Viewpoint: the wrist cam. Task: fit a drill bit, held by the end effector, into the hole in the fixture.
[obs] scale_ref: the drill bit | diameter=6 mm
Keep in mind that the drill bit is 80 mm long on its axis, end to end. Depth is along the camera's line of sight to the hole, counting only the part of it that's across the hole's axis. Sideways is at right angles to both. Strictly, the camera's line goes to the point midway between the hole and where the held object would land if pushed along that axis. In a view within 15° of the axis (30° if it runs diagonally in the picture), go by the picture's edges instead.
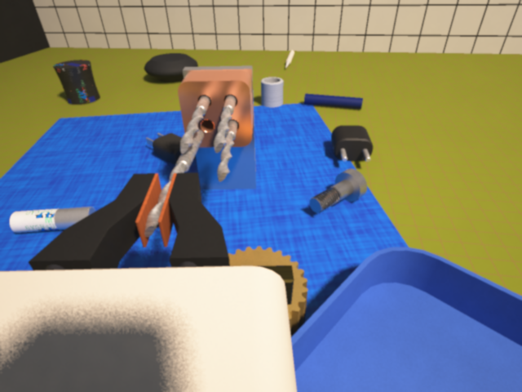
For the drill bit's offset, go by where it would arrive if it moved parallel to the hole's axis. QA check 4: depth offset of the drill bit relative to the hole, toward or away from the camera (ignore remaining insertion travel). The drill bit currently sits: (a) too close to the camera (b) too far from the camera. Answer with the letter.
a
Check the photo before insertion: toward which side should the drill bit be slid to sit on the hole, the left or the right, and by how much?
The right, 3.1 mm
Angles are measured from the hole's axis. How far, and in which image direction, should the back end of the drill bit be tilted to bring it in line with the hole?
3° to the right
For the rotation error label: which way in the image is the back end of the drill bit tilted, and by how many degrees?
Left, 3°
